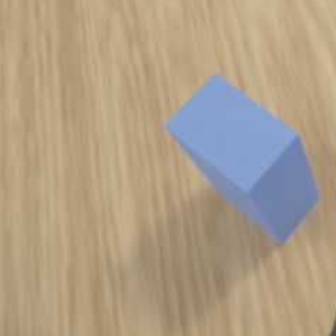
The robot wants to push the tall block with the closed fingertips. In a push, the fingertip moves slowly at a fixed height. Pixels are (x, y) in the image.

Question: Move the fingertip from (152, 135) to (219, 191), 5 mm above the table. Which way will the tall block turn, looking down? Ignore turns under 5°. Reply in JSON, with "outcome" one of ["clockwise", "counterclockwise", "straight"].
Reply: {"outcome": "counterclockwise"}
